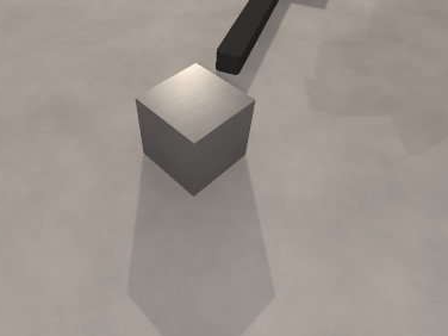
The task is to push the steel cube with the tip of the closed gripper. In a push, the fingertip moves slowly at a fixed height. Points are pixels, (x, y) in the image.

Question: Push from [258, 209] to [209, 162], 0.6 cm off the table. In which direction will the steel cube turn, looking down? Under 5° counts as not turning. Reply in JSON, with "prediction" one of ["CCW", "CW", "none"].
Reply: {"prediction": "none"}
